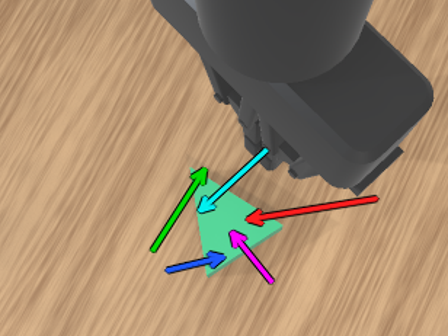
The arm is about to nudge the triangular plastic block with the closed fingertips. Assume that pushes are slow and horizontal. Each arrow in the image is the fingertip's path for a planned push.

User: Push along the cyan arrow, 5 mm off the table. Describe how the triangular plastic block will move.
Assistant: It slides, and turns counterclockwise by about 40° (seen from above).
